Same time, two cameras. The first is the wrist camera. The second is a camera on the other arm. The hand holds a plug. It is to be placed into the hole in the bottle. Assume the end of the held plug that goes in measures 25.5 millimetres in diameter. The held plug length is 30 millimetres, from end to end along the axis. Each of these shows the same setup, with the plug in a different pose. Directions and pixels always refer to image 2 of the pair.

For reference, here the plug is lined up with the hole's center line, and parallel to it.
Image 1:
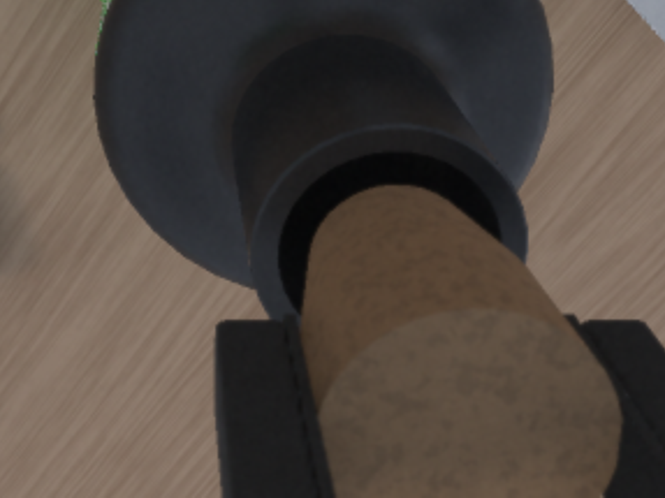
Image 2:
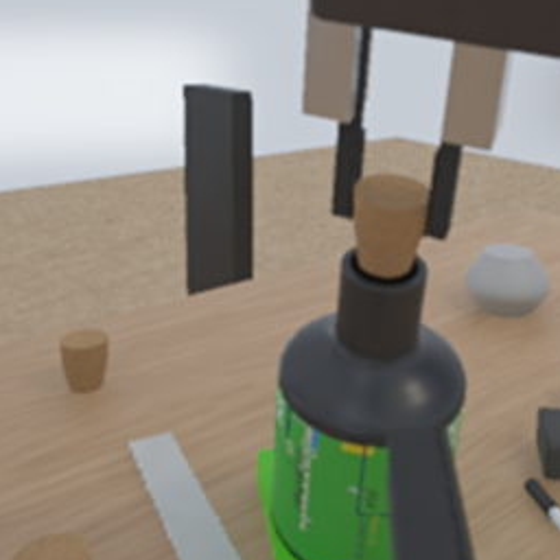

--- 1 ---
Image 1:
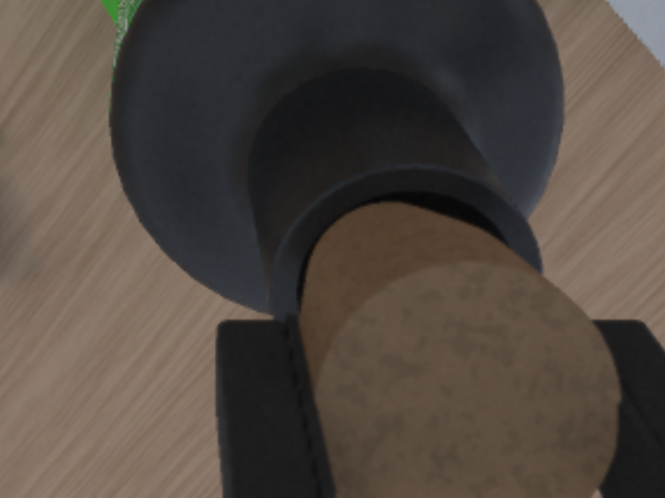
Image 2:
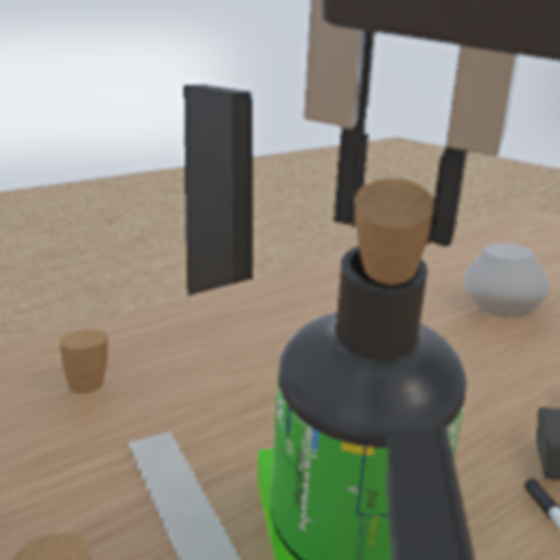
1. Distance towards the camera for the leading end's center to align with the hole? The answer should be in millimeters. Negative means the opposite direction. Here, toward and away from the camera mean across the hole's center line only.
-3
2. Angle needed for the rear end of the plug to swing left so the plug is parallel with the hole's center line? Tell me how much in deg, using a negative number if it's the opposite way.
-3
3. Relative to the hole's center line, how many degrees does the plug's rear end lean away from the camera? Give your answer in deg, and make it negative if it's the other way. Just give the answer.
-11
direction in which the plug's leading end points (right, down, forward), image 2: [-0.01, 0.82, 0.57]

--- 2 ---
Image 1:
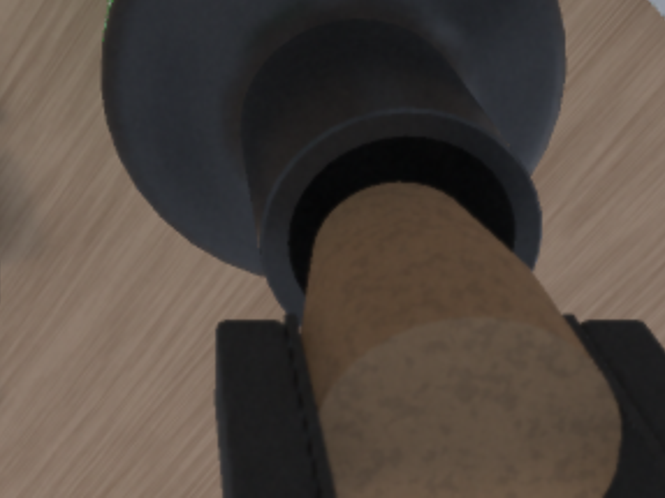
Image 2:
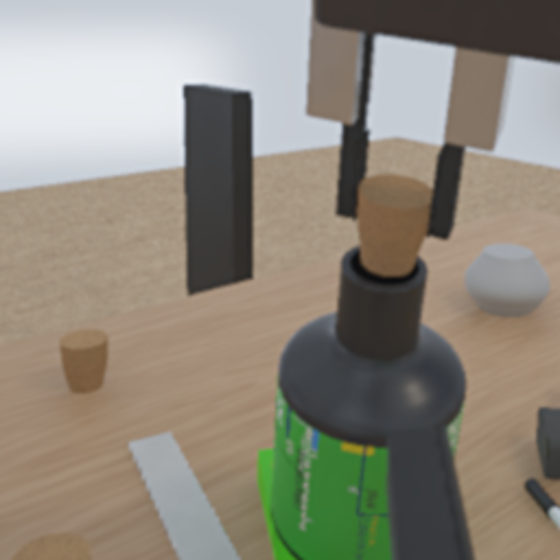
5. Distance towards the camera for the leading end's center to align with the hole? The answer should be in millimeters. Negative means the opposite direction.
2
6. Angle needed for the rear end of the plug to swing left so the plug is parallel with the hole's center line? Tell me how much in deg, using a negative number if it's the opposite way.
1
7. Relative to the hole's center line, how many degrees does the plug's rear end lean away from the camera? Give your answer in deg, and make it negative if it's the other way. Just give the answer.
1
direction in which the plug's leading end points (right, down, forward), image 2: [-0.09, 0.91, 0.39]

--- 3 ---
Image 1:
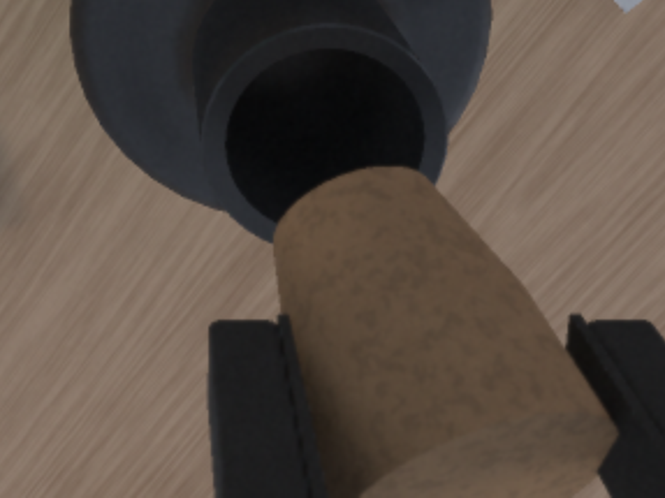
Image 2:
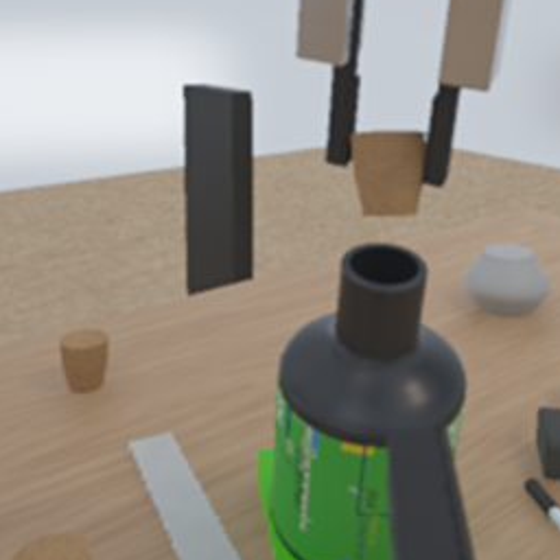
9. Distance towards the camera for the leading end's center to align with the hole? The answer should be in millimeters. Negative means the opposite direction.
0
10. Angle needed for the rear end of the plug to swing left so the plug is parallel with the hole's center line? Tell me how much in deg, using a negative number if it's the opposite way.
-8
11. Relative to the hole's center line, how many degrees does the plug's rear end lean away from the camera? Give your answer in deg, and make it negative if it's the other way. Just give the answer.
28
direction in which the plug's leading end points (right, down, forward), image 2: [0.02, 1.00, -0.06]

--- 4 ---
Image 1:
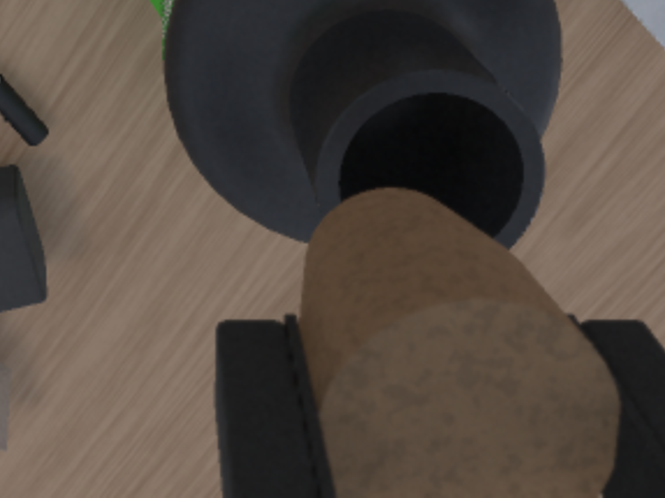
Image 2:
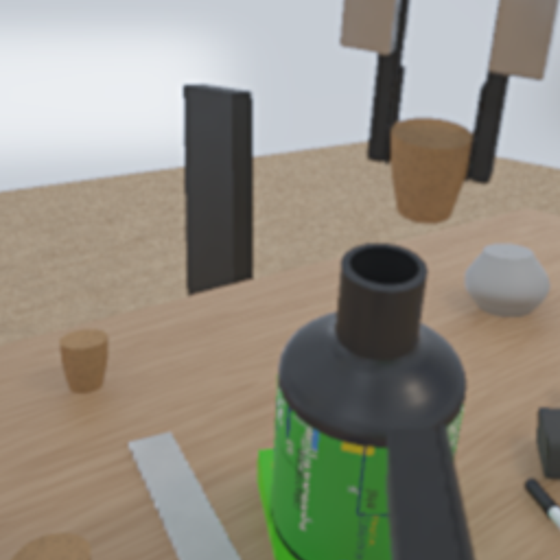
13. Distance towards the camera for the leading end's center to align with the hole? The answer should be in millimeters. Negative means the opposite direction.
-4
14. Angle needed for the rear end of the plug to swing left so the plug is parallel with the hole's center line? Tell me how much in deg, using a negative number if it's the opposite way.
-1
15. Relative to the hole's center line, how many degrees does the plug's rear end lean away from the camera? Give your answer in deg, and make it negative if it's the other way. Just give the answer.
0
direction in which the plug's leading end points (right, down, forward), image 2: [-0.05, 0.91, 0.41]

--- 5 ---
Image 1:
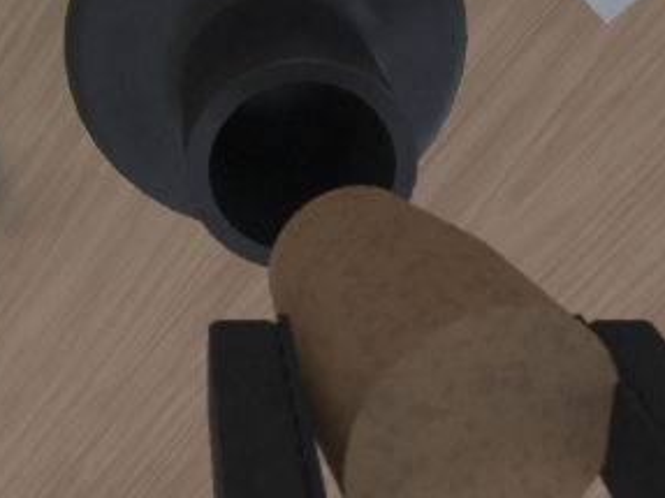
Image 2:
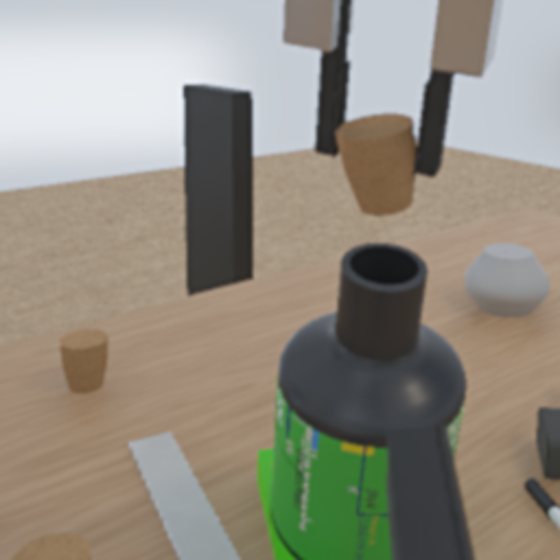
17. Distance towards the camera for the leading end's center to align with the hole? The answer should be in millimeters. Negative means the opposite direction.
-1
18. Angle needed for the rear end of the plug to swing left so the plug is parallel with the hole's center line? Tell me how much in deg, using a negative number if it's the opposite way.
-13
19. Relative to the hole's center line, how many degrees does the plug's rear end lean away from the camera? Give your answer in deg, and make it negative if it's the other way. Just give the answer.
4
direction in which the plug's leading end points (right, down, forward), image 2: [0.15, 0.93, 0.33]
